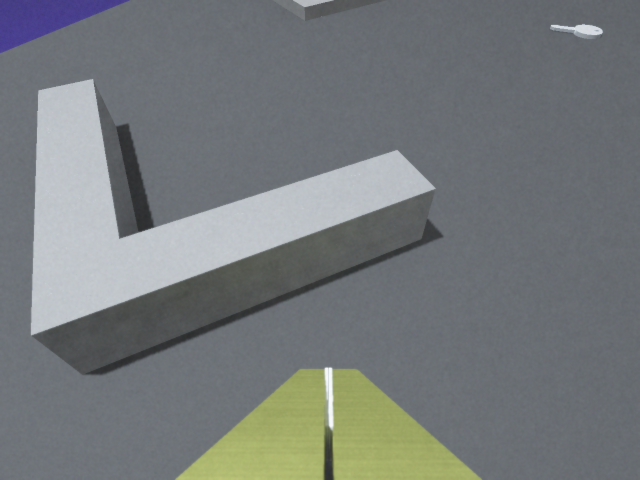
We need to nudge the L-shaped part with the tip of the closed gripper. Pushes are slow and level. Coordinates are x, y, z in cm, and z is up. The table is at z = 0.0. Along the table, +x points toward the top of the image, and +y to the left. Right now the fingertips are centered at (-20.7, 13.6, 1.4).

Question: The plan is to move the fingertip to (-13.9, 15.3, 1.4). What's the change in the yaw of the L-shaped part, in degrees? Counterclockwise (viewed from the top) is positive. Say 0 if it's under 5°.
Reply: 12

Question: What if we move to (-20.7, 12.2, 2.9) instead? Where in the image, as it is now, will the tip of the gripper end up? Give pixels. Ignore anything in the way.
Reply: (376, 363)
